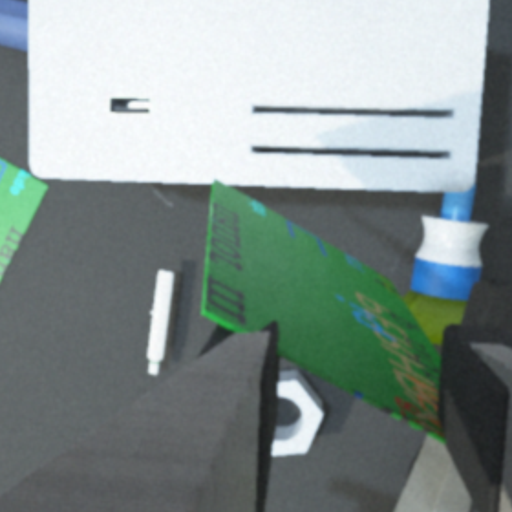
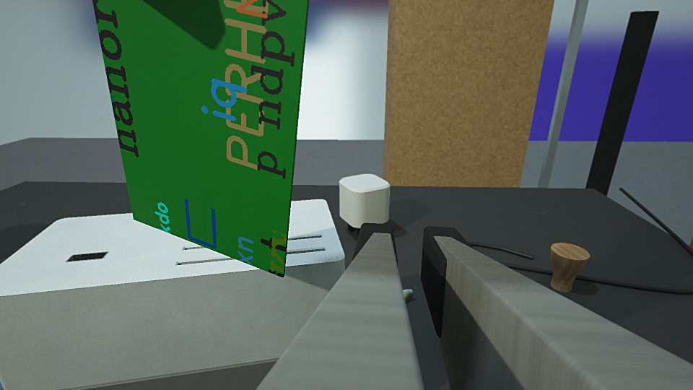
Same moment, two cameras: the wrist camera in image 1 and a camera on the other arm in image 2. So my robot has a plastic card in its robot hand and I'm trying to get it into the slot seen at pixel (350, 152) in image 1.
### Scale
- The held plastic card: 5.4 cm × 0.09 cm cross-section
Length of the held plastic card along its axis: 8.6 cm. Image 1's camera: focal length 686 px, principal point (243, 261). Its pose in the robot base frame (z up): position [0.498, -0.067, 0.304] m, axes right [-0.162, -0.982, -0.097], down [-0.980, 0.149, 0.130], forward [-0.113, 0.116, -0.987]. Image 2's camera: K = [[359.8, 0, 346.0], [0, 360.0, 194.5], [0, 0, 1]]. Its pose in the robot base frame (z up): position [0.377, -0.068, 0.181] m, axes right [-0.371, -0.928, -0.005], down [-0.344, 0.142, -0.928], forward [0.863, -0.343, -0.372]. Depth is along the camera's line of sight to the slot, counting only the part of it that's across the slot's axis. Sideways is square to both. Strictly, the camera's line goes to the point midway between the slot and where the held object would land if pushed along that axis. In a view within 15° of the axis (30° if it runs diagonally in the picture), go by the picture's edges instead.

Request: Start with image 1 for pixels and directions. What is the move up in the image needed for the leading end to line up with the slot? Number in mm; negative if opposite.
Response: +21

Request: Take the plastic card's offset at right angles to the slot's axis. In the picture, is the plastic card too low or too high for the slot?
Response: It's too low in the picture.

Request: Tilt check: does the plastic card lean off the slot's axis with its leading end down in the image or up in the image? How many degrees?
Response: 11° up

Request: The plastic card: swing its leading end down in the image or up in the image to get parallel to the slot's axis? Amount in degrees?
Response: 11° down

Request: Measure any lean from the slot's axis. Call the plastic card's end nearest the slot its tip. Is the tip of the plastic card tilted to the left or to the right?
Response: The tip is tilted to the left.

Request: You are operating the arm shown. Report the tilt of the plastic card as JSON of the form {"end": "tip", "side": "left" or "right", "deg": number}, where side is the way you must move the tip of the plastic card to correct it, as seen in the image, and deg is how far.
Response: {"end": "tip", "side": "right", "deg": 7}

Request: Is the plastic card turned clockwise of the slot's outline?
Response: Yes.

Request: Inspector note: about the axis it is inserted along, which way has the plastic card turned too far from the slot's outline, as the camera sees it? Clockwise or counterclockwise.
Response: clockwise

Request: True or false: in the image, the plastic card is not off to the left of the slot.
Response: False

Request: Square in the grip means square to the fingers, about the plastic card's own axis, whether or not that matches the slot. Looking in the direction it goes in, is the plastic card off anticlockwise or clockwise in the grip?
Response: clockwise

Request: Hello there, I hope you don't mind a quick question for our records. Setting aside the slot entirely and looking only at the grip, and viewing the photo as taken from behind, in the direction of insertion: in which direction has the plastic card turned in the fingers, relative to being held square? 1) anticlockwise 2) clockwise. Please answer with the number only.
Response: 2
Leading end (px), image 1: (303, 230)
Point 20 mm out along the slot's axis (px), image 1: (354, 149)
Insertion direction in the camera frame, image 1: [0.10, -0.13, 0.99]
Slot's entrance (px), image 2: (253, 255)
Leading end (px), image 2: (205, 246)
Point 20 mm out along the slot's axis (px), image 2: (248, 207)
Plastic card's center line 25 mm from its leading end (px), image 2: (200, 176)
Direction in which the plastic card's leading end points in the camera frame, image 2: [-0.15, 0.84, 0.52]
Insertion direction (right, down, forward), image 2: [0.00, 0.93, 0.37]
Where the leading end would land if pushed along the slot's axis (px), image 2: (213, 292)
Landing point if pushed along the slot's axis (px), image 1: (304, 225)

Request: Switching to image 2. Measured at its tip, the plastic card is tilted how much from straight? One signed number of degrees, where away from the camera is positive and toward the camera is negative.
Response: +12°

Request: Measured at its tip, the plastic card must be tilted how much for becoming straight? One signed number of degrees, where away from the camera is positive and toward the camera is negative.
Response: -12°
